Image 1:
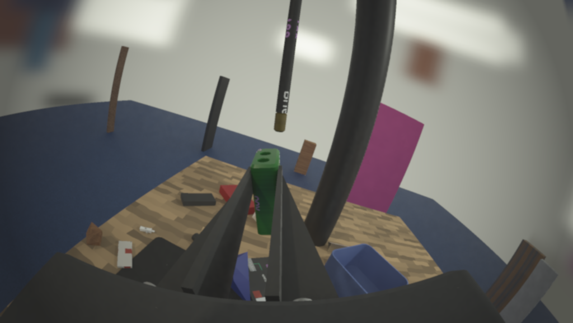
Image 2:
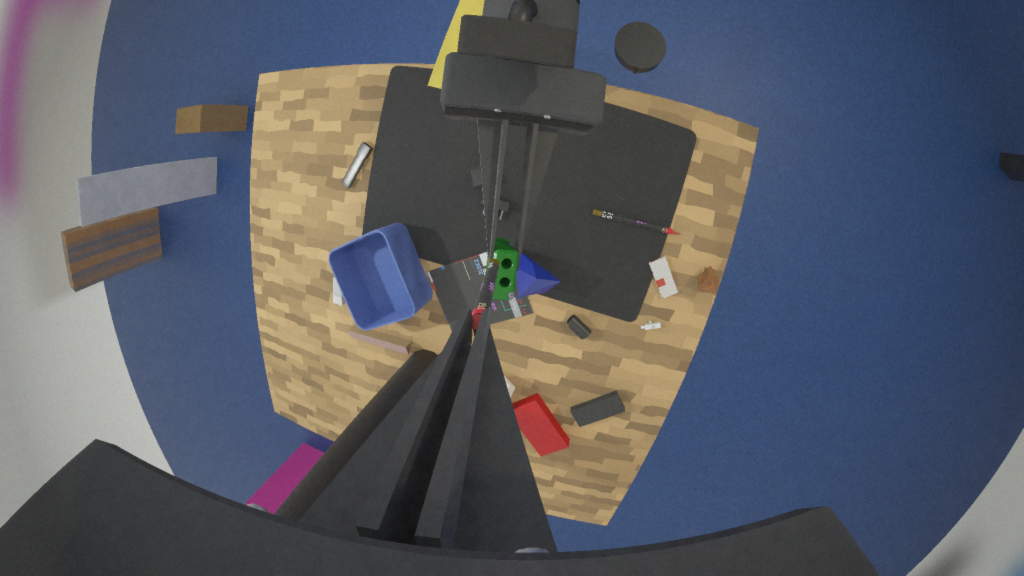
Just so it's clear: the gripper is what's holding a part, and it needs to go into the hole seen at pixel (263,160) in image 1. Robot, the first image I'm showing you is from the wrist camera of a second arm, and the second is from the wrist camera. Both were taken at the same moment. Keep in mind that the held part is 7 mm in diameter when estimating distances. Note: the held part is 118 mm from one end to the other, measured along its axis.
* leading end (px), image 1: (279, 131)
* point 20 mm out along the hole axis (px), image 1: (261, 130)
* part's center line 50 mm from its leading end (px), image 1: (289, 49)
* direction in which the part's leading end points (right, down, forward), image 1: [-0.12, 0.94, 0.33]
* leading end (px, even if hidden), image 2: (494, 263)
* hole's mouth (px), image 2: (506, 263)
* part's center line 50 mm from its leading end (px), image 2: (488, 284)
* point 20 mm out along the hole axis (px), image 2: (510, 270)
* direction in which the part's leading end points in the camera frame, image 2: [0.02, -0.29, 0.96]
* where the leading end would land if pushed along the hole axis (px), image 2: (491, 257)
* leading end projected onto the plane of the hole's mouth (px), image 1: (280, 161)
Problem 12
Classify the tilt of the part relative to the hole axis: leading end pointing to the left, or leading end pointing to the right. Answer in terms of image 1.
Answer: left
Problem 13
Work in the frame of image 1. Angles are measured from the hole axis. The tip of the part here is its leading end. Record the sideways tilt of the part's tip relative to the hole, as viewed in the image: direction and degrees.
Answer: Left, 9°
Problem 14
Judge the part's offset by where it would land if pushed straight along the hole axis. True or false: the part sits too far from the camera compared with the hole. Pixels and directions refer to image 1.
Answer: False
